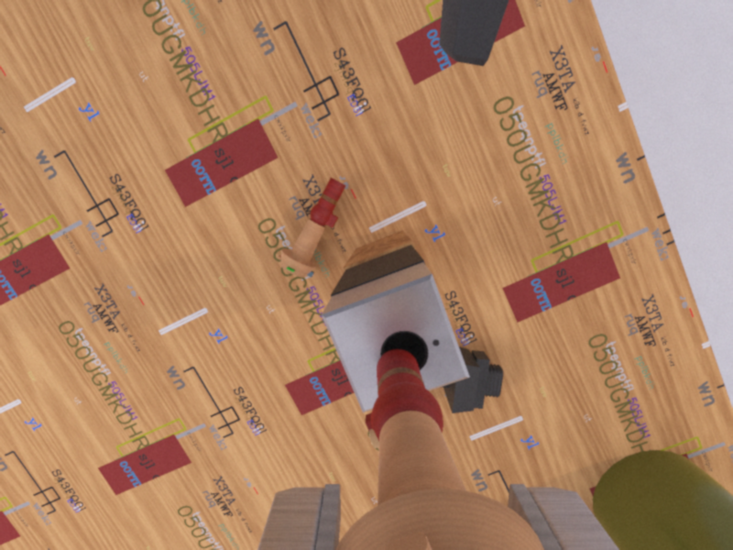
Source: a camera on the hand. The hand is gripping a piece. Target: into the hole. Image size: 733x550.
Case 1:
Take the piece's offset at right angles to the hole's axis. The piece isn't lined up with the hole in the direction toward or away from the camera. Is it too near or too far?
Too far

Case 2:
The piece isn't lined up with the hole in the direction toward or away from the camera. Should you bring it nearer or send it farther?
Nearer

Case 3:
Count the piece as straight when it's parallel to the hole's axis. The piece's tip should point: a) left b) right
b

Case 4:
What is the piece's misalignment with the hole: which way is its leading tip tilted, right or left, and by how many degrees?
Left, 2.5 degrees

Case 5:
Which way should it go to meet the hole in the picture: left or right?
Right

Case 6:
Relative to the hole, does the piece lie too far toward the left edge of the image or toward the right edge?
It lies too far toward the left edge.
